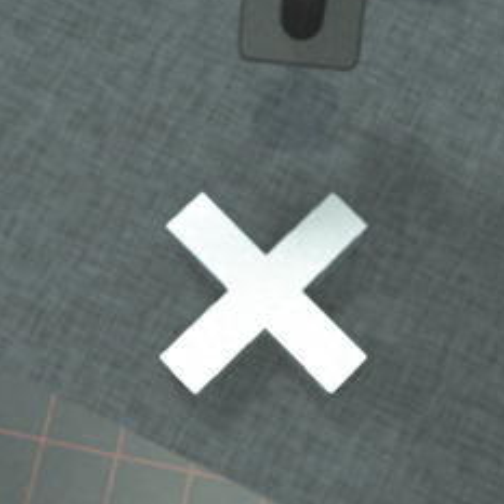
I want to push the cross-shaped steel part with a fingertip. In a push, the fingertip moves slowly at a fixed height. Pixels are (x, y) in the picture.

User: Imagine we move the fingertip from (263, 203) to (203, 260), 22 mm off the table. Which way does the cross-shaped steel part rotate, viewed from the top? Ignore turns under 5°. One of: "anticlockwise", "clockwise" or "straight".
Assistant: anticlockwise
